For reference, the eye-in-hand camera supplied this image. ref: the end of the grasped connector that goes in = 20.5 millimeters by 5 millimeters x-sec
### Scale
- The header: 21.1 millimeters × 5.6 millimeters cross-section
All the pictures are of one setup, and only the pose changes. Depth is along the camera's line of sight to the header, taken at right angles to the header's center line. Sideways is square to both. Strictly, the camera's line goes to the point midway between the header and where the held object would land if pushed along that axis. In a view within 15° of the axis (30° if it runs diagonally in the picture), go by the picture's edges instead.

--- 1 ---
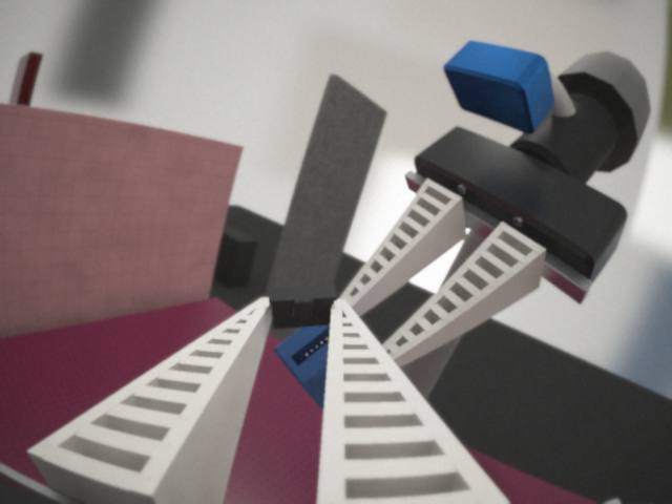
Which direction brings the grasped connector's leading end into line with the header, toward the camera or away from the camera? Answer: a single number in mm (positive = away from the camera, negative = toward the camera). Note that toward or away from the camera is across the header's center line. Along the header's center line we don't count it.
-2
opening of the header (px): [315, 344]

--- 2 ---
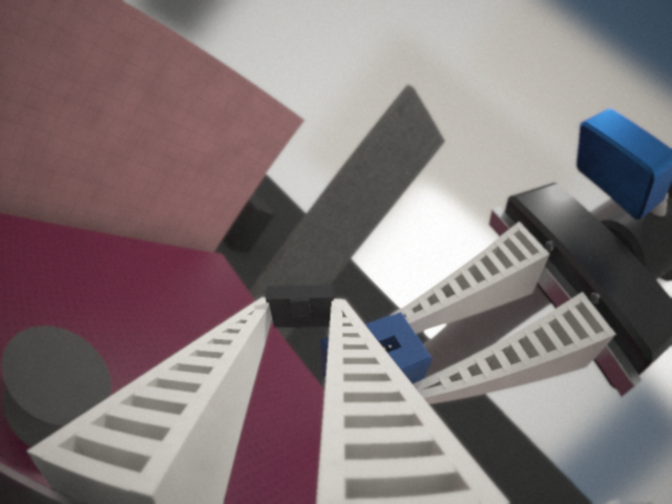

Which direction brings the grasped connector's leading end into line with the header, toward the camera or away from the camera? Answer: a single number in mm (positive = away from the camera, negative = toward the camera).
-11

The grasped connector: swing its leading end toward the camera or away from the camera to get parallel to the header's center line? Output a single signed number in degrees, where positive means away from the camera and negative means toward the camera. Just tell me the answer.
0
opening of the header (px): [371, 351]

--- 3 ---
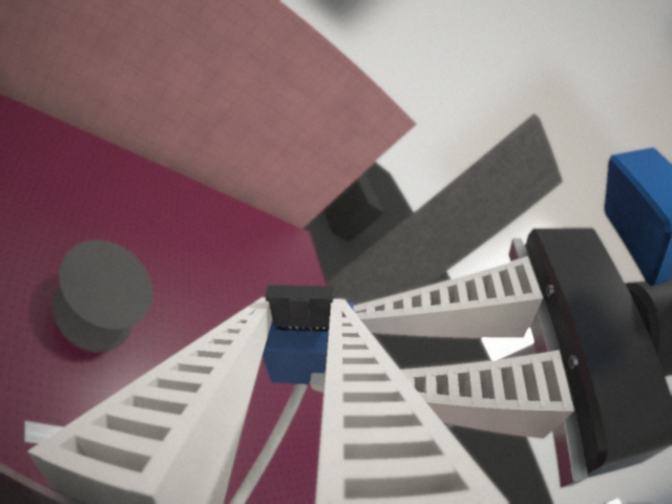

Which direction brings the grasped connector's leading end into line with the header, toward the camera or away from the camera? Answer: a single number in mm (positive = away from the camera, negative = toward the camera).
0

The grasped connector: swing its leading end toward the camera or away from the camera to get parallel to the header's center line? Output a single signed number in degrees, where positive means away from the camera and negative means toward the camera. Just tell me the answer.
0
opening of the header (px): [303, 324]

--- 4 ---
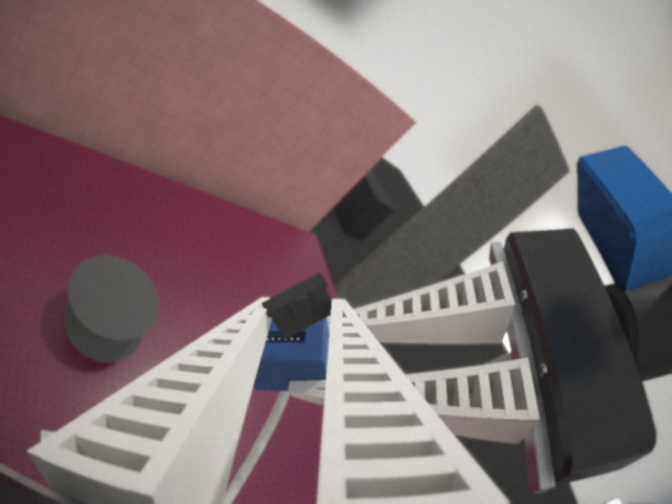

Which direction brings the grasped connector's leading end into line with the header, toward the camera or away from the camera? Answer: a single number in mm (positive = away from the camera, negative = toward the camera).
+5
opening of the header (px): [278, 336]

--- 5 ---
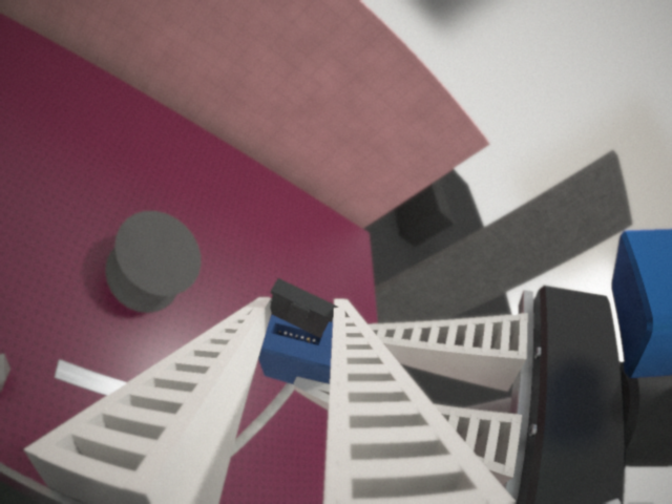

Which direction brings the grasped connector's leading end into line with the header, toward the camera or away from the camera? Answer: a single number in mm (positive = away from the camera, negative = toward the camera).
+6

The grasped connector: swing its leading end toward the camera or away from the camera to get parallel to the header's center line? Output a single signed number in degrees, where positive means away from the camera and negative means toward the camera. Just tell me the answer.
-12
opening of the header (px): [296, 333]

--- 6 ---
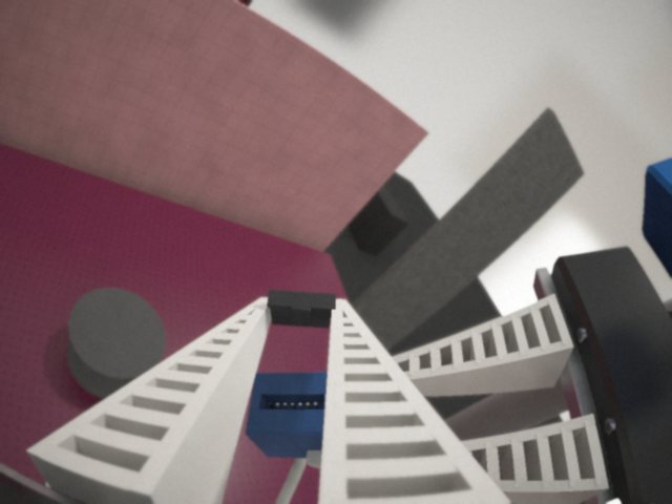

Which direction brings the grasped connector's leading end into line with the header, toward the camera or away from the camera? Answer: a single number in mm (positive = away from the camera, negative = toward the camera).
-28

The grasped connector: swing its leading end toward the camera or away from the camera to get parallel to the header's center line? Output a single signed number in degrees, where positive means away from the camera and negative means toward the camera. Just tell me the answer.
-18
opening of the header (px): [291, 402]

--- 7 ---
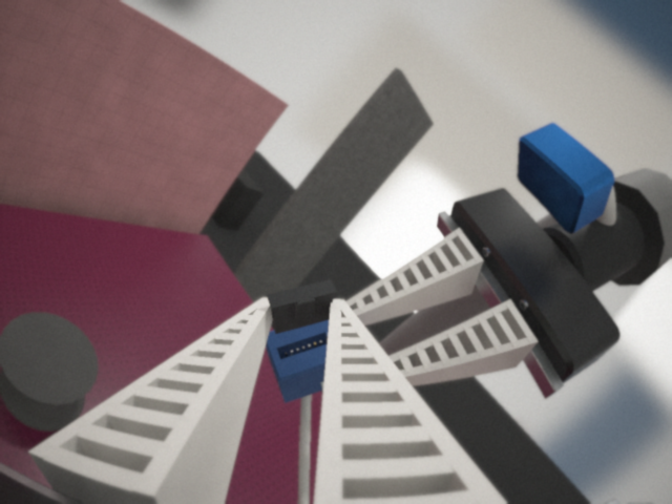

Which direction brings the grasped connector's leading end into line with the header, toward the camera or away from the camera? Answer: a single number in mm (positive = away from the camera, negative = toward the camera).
0

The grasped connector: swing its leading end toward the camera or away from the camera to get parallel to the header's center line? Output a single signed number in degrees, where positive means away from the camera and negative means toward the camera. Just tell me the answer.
+1
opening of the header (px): [303, 345]

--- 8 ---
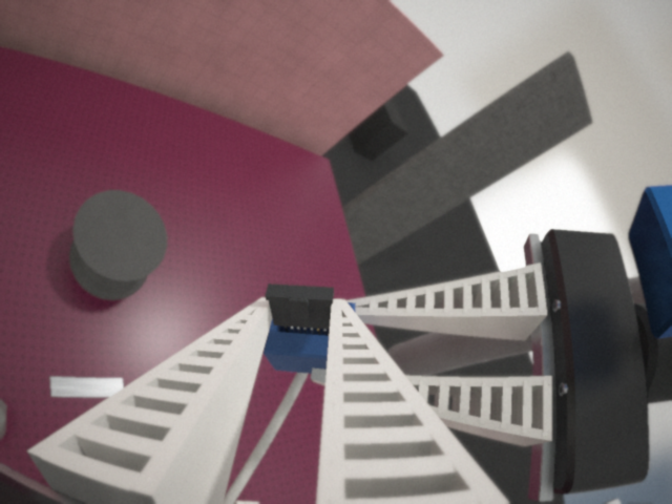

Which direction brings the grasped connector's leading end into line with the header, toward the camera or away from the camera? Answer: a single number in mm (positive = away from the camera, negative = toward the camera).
0

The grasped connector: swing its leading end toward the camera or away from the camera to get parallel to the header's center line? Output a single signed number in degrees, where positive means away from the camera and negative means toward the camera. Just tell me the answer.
+13
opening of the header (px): [304, 327]
